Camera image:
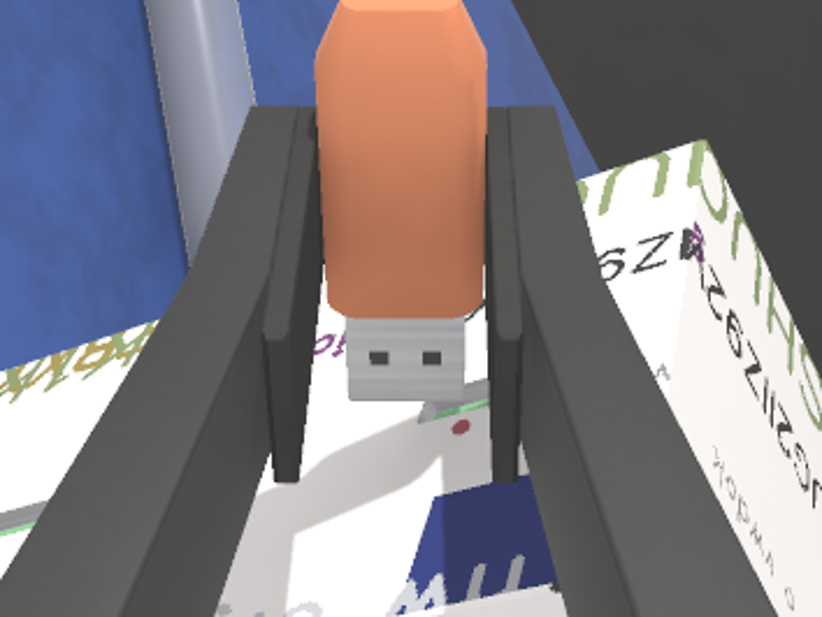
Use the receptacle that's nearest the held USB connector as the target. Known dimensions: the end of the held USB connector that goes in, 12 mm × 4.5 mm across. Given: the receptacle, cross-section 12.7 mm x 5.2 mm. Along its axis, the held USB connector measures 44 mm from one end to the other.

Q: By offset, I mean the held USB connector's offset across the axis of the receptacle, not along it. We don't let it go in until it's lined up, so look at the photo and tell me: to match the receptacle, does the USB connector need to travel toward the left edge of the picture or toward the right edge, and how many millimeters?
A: Toward the right edge, 5.5 mm
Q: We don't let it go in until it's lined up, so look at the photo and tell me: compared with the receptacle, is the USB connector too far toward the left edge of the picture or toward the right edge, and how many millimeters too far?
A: Toward the left edge, 5.5 mm
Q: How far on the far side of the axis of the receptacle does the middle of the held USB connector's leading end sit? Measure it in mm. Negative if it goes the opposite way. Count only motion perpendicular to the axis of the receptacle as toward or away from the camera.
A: -0.1
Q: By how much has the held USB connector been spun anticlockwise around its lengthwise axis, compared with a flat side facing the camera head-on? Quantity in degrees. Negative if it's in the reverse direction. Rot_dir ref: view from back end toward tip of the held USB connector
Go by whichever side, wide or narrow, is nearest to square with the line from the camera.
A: -2
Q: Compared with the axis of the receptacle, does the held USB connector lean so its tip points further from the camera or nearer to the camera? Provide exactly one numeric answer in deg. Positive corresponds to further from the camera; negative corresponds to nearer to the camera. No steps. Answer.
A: 15
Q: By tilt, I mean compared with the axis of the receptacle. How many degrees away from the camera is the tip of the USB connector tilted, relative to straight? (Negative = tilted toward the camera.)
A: 15°
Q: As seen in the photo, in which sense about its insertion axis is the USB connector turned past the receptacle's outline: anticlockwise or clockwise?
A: anticlockwise
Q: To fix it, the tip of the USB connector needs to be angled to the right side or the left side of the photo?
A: It needs to be angled to the right side.
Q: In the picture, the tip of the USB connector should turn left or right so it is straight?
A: right
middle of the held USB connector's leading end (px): (406, 388)
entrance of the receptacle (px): (472, 395)
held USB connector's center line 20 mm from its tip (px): (403, 227)
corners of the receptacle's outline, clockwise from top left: (426, 394), (530, 365), (521, 396), (415, 425)
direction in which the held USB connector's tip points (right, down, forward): [0.00, 0.84, 0.55]
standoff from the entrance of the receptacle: 5.0 mm
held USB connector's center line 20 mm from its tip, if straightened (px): (311, 236)
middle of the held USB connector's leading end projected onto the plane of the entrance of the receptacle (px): (428, 423)
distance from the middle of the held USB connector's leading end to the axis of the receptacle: 5.5 mm
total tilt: 28°
